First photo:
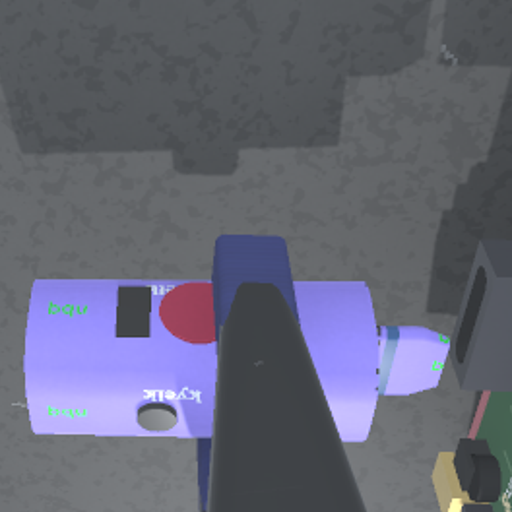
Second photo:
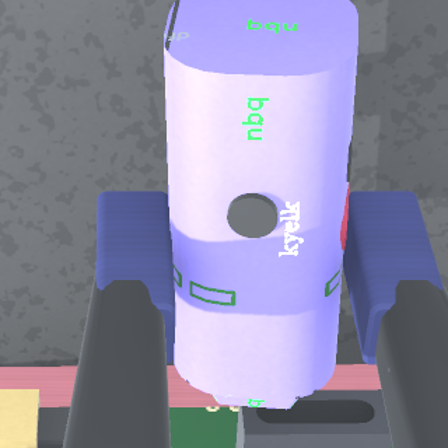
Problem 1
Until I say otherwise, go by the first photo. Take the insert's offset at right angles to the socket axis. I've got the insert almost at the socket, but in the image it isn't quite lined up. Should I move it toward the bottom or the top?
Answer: top

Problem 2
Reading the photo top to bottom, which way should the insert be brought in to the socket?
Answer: Toward the top

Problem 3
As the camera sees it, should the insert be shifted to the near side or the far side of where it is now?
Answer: the near side

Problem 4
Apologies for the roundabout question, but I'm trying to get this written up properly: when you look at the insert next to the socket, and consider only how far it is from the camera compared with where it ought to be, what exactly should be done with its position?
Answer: Move it closer to the camera

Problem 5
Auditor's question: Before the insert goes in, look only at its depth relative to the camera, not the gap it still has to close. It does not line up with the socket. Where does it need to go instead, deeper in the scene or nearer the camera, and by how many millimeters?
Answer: Nearer the camera, 5.3 mm

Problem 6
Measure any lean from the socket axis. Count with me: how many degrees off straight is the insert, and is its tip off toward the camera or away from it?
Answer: 2 degrees, toward the camera.

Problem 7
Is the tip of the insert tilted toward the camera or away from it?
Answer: toward

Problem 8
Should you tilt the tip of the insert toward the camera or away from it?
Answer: away
